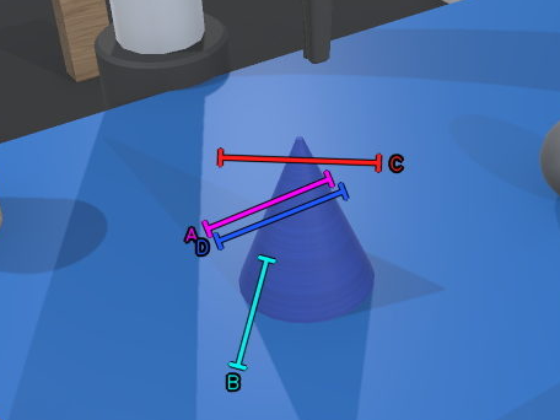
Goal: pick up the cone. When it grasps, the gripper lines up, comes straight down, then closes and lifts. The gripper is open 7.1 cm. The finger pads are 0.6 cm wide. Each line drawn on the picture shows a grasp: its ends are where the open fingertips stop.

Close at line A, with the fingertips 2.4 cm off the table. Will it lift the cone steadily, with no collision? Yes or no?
No
